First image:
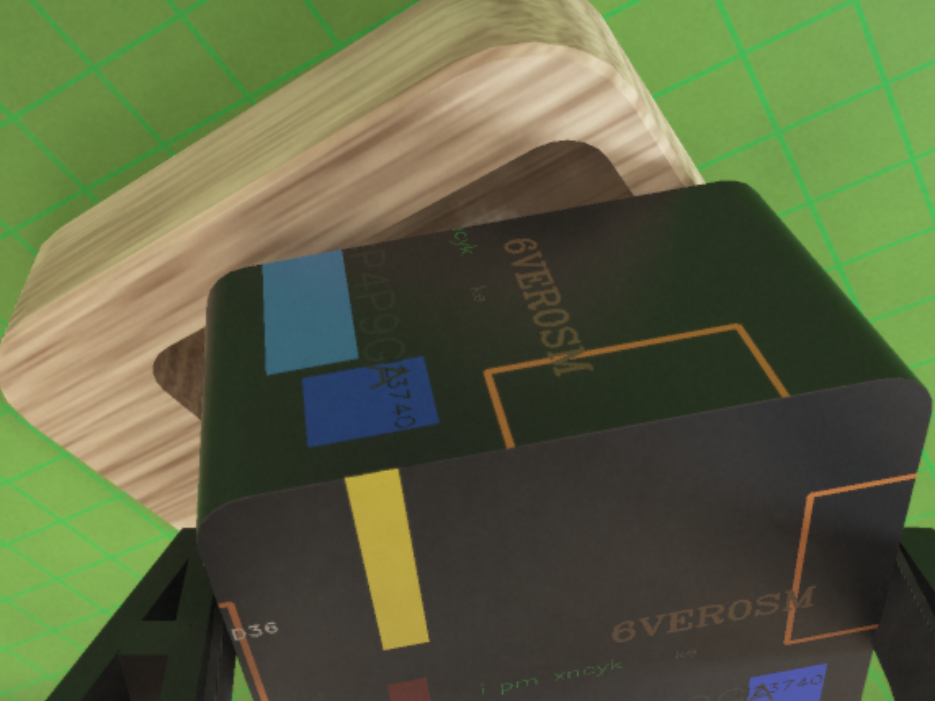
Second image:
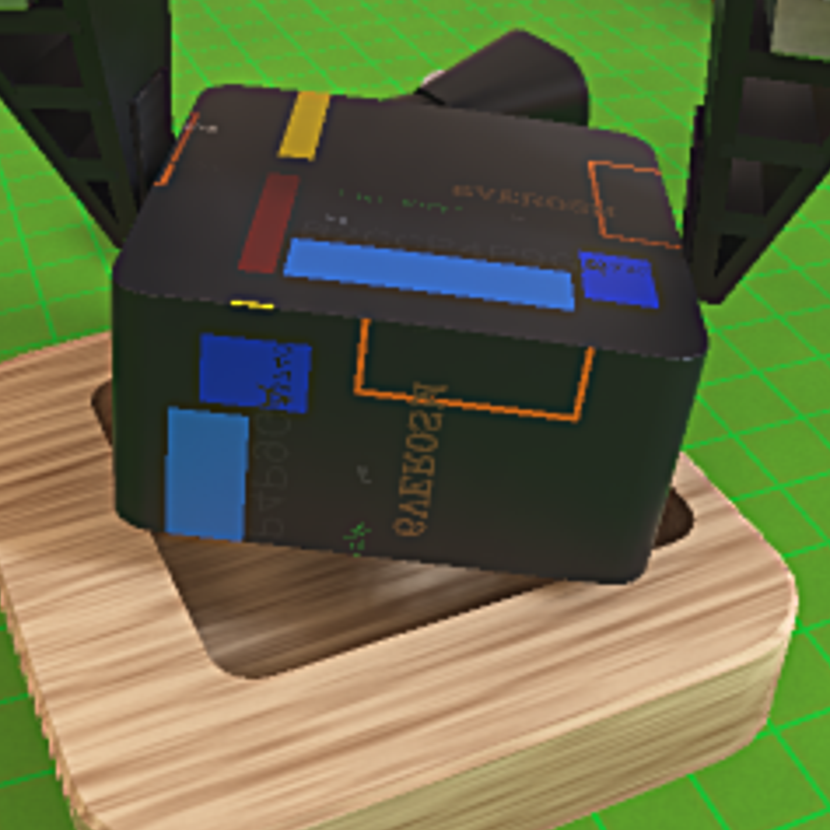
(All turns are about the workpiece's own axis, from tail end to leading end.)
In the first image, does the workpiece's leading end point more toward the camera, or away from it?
Away
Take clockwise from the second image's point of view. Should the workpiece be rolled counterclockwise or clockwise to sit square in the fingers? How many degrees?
8° clockwise
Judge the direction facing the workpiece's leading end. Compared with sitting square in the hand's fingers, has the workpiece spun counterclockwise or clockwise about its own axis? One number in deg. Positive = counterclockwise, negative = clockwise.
-8
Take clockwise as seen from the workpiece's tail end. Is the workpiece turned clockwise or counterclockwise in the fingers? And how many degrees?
8° counterclockwise
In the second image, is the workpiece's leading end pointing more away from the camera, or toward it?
Away
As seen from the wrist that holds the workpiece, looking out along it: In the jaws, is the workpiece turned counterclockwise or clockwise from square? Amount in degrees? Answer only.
8° counterclockwise
